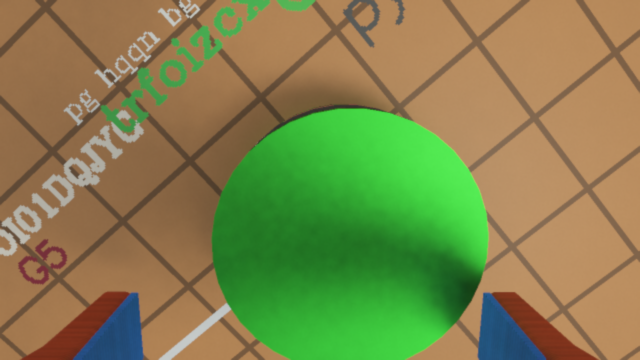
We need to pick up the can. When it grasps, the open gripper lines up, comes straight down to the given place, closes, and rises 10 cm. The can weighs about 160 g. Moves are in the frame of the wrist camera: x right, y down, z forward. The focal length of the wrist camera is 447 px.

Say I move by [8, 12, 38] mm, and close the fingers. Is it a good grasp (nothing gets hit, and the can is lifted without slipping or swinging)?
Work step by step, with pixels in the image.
Open fingertips: [203, 325] and [466, 324]
Their height above the table: 9 mm
Way in: clear.
The fingers overlap it by 26 mm from their tips.
They meet a corner or a slope.
That's too steep for friction to hold.
Answer: No.

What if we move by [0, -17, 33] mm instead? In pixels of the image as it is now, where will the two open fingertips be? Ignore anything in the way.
[177, 251] and [448, 252]

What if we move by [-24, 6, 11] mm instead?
[79, 331] and [393, 331]
